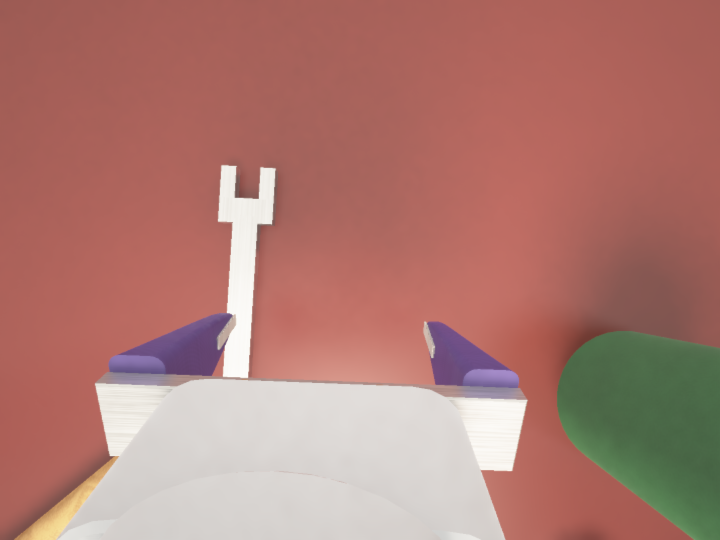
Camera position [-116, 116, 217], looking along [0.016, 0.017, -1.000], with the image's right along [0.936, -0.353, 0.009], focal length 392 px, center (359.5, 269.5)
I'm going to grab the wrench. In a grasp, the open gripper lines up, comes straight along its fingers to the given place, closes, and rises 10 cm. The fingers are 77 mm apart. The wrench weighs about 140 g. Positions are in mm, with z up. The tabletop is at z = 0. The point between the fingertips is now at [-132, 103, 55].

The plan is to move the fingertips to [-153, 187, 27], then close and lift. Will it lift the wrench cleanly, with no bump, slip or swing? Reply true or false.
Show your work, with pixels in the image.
Open fingertips: [154, 166] and [313, 173]
Their height above the table: 27 mm
Way in: clear.
Between the pads: nothing. They close 20 mm short of it.
Answer: false

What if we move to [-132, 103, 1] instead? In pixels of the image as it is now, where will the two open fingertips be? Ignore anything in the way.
[266, 308] and [406, 314]

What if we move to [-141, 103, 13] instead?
[244, 317] and [393, 323]
